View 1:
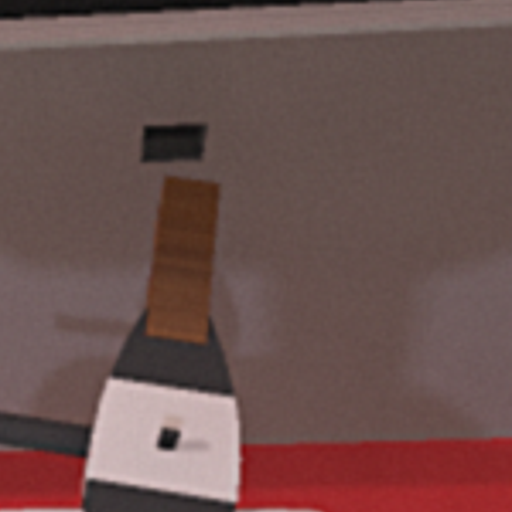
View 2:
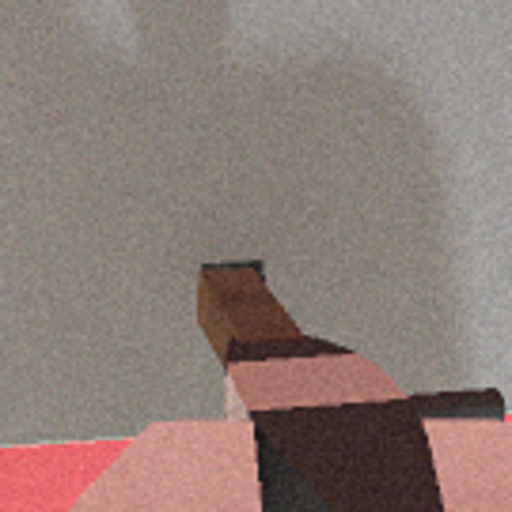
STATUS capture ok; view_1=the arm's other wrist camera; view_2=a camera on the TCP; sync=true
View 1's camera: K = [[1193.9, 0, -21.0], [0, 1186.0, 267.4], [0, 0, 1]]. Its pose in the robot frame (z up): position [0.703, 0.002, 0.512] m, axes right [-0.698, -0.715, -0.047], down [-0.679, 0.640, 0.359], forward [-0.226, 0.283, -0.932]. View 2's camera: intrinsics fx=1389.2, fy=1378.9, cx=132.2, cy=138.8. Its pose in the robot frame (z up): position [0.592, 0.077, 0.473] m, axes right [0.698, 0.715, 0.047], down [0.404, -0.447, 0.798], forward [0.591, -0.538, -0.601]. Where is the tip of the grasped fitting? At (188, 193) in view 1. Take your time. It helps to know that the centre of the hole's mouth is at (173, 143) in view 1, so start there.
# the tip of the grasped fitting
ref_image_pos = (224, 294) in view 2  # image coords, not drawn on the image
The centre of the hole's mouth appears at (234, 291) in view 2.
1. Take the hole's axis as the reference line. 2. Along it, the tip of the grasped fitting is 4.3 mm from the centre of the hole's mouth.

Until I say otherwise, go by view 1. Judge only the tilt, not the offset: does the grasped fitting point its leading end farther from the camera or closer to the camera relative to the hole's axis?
Farther

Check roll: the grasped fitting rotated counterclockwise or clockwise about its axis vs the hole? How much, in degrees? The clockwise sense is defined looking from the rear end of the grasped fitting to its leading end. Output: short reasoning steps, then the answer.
Across its leading end, its midline runs from (161, 189) to (216, 197)
Matched to the hole, that would run from (161, 191) to (216, 196)
So it's rolled about 4° clockwise
=> 4° clockwise

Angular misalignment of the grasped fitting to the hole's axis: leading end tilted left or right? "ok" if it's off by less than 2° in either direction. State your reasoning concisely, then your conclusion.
Leading end at (188, 193)
20 mm back along its center line: (166, 404)
If it were straight, that would be at (211, 408)
The difference has a component of 44.3 px left
At about 13.19 px/mm, that's 44.3 / 13.19 = 3.4 mm
Its rear end leans asin(3.4 / 20) = 10° that way, so its leading end points right
=> Right

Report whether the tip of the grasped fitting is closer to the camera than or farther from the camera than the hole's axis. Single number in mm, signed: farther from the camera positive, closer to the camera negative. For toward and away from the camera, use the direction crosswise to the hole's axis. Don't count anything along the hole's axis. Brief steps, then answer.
View 1: leading end at (188, 193), hole at (173, 143)
View 2: leading end at (224, 294), hole at (234, 291)
Let g be the gap along the axis, d the offset away from view 1's camera, and s the offset to the right in view 1
s ≈ 0.8 mm
In view 1 it looks 4.4 mm out along the axis: 0.81 g + 0.59 d = 4.4
In view 2 it looks 0.1 mm out along the axis: 0.36 g - 0.93 d = 0.1
Solving: g = 4.3 mm, d = 1.6 mm
=> 1.6
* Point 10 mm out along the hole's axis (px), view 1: (183, 241)
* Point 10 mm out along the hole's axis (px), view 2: (243, 335)
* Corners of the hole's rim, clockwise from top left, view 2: (201, 264), (262, 260), (265, 317), (205, 321)
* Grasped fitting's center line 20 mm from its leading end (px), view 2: (292, 395)
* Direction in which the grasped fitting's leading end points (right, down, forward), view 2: [-0.17, -0.25, 0.95]
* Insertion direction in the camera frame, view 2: [0.00, -0.25, 0.97]
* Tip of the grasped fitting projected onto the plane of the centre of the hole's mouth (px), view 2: (221, 276)
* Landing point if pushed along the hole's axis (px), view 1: (184, 152)
